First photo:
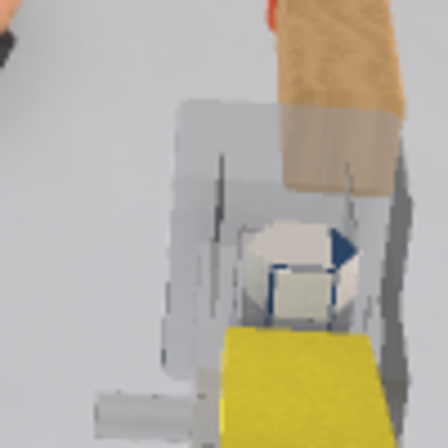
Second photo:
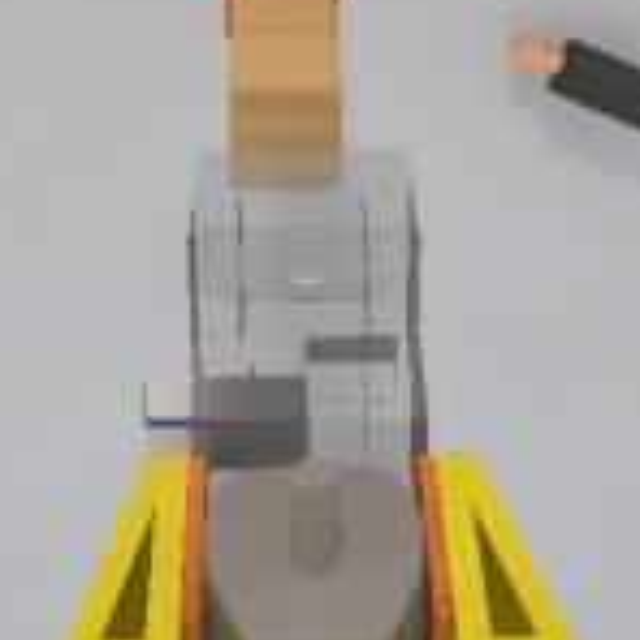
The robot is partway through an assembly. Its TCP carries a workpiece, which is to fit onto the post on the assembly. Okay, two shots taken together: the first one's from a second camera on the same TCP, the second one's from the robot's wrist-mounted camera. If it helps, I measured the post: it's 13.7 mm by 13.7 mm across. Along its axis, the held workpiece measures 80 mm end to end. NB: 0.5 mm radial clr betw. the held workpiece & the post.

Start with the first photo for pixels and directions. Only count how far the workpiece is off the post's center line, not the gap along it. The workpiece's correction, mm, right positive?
7.8 mm
